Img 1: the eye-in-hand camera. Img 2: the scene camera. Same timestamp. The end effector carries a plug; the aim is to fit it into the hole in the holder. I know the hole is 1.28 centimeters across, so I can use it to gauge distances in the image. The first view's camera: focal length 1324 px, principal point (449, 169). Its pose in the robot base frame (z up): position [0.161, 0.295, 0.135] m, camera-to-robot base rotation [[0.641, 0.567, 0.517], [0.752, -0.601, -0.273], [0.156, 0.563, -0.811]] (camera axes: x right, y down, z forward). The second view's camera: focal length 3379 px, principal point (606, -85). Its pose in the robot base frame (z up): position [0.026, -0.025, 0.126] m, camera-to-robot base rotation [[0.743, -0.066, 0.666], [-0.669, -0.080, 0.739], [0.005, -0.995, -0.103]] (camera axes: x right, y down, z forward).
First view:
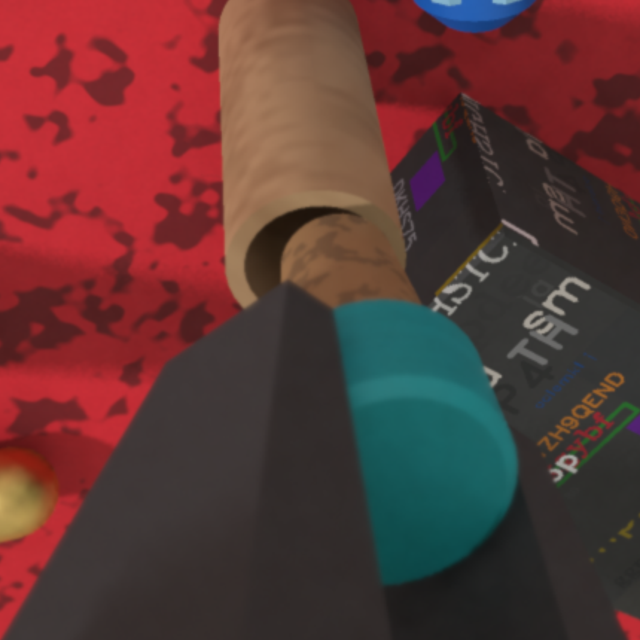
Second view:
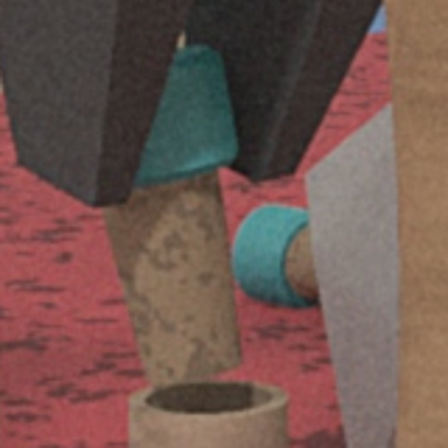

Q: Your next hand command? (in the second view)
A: Swing the plug's rear end 10° right and 3° towards the camera, pivoting on its tip. Shift the plug 1.4 mm right and 1.9 mm towards the camera. Then push it straight in.
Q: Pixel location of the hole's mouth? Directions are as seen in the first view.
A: (316, 264)
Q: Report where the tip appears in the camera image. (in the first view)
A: (337, 264)
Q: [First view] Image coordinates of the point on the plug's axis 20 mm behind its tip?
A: (369, 391)
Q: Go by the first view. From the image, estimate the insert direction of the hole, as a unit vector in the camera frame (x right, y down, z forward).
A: [-0.16, -0.56, 0.81]
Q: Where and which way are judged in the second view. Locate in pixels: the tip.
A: (195, 371)
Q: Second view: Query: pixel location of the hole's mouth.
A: (208, 398)
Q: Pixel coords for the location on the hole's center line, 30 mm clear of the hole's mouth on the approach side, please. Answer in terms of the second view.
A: (206, 103)
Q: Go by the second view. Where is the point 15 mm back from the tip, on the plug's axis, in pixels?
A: (167, 226)
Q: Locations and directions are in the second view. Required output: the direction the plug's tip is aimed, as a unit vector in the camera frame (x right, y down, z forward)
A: [0.18, 0.98, 0.07]
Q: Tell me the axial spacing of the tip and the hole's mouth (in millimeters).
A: 2.3
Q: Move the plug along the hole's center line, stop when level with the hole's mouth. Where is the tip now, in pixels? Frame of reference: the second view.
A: (195, 394)
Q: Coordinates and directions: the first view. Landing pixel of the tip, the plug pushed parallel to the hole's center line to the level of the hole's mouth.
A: (335, 248)
